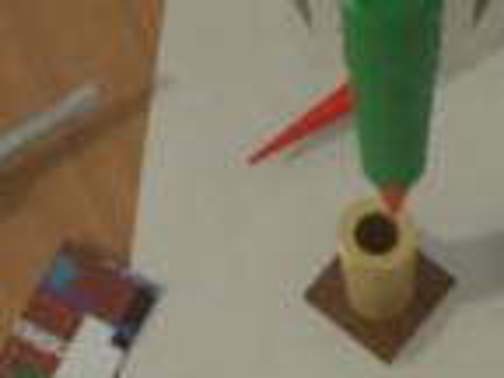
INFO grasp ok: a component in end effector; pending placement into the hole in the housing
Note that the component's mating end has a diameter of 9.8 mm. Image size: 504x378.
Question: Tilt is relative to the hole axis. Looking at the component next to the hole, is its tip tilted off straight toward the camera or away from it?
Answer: Its tip is tilted off away from the camera.

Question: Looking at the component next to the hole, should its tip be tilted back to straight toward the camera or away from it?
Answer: Its tip should be tilted back toward the camera.

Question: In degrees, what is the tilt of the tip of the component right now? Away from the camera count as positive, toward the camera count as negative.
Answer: +8°

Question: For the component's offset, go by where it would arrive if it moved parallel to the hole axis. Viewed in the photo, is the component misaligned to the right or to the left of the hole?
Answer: Right

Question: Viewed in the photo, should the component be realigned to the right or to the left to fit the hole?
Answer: Left

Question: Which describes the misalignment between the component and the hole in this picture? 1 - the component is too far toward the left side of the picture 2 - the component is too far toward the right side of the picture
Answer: 2
